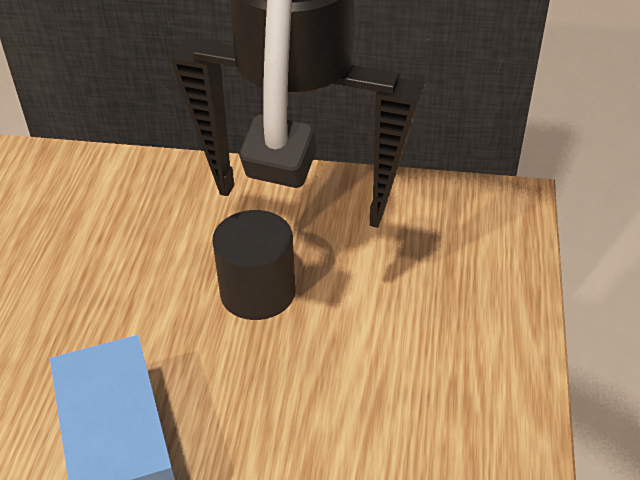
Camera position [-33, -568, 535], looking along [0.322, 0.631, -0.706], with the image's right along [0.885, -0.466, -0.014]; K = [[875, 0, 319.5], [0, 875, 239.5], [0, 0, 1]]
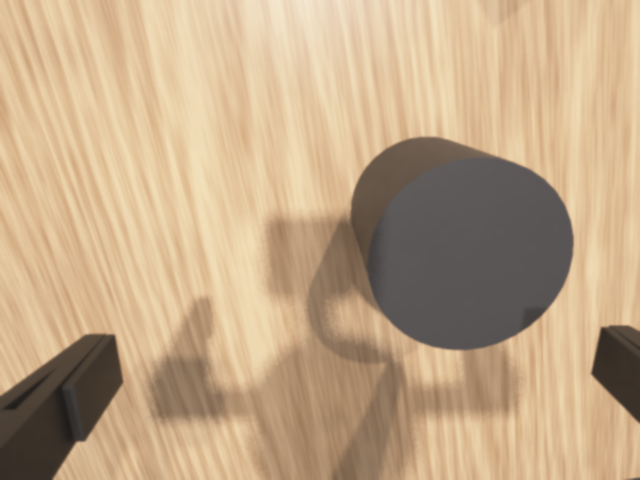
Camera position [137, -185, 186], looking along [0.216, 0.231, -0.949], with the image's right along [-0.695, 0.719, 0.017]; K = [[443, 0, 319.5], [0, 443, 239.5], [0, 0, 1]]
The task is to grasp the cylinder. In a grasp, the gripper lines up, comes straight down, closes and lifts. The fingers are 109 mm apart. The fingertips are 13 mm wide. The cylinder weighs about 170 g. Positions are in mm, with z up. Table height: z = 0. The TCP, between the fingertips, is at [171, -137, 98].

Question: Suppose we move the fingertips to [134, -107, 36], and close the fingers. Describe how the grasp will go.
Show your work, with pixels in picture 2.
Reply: Open fingertips: [323, 245] and [624, 241]
Their height above the table: 36 mm
Way in: clear.
The fingers overlap it by 26 mm from their tips.
Width at the pads: 61 mm
Once gripped, the pads press on it head-on.
Weight: about 170 g
Center of mass: [441, 230], 4 mm horizontally from the middle of where it's gripped
The pads can hold that.
Answer: It's held firmly, and lifts cleanly.

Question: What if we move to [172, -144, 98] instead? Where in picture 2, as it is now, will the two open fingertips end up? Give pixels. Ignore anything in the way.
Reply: [90, 344] and [570, 337]

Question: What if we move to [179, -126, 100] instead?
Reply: [134, 416] and [598, 408]
